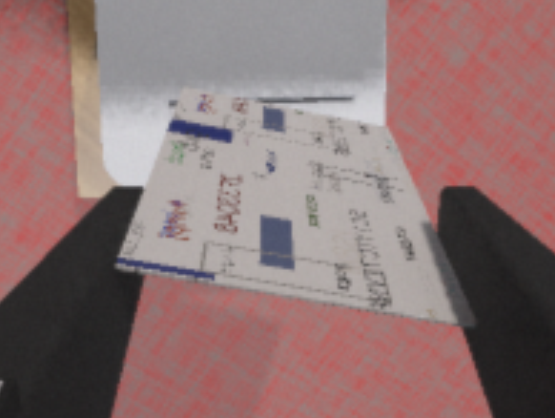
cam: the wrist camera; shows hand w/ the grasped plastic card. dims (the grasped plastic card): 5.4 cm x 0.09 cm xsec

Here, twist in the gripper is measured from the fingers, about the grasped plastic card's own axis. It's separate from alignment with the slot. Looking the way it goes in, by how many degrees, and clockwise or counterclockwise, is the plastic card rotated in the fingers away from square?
It's rotated 12° clockwise away from square.

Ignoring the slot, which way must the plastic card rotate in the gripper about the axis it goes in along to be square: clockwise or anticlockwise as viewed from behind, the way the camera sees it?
anticlockwise

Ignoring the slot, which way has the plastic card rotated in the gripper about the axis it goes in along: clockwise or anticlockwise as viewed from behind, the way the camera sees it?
clockwise

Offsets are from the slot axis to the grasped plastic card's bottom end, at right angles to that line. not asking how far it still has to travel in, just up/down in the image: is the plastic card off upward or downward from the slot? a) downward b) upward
b

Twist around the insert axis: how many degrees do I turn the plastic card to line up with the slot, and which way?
12°, counterclockwise

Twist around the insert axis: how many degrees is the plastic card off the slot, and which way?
12°, clockwise

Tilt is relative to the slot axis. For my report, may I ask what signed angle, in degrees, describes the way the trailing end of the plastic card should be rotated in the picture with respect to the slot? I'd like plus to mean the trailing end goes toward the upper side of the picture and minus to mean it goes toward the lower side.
+10°

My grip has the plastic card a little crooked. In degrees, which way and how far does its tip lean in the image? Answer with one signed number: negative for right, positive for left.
-9°

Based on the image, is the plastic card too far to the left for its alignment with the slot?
No

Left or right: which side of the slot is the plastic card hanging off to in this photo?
right
